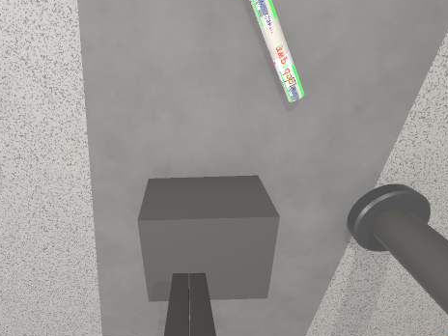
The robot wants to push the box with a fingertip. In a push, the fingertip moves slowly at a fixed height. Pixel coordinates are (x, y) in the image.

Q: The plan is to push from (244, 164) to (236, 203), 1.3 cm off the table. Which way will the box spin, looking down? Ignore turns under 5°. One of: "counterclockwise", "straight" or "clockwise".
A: clockwise
